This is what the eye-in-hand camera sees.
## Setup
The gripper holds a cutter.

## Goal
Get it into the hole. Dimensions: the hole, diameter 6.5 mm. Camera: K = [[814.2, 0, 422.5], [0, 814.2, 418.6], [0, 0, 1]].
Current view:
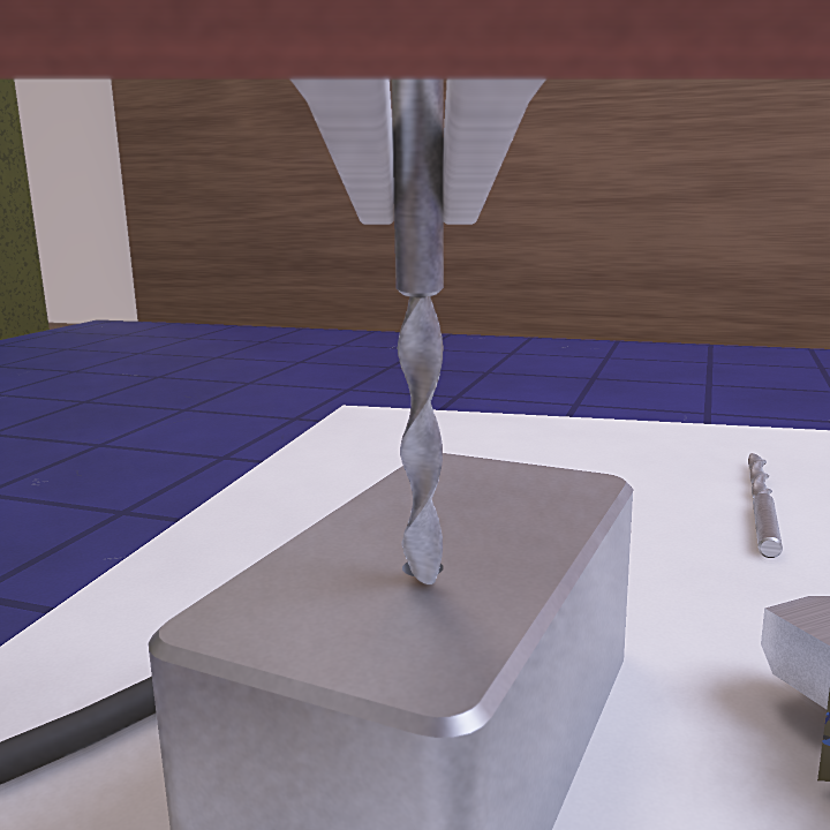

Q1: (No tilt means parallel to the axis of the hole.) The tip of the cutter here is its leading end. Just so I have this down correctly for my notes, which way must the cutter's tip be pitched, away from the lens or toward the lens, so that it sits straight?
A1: Toward
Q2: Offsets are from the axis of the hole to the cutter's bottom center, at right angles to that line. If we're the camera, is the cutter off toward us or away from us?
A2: toward us
